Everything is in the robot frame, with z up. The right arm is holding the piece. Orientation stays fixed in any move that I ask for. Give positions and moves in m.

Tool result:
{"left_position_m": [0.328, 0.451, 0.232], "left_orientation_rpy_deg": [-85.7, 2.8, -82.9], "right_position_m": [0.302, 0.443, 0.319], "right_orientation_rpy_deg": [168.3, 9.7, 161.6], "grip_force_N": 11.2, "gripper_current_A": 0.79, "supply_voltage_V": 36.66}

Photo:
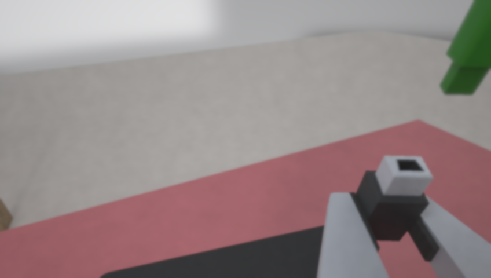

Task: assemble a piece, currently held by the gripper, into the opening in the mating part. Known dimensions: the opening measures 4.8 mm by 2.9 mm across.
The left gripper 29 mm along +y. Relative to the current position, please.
[0.000, 0.029, 0.000]
